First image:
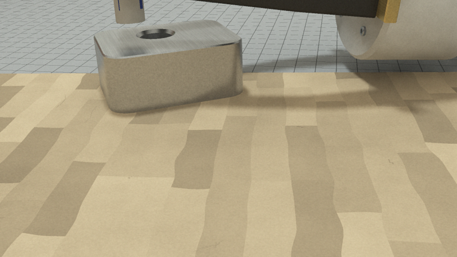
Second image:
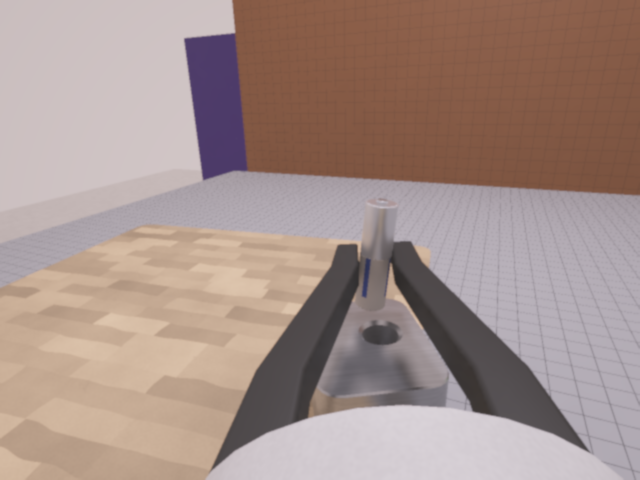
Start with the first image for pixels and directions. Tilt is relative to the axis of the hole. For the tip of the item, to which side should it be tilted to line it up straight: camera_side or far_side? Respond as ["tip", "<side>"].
["tip", "far_side"]

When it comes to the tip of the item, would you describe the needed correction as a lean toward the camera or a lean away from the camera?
Away

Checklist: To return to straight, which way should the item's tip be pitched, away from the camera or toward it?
The tip should be pitched 5° away from the camera.

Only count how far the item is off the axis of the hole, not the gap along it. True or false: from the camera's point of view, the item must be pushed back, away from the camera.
True

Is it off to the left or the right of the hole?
left

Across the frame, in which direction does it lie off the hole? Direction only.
left
